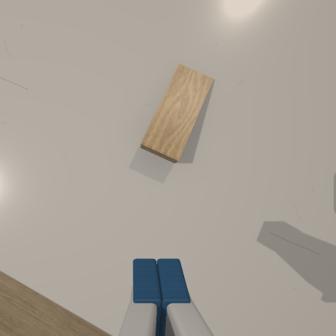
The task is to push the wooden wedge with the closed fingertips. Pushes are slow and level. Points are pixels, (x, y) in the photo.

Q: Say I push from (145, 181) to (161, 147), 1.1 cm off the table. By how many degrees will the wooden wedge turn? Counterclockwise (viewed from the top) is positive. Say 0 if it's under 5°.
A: 0
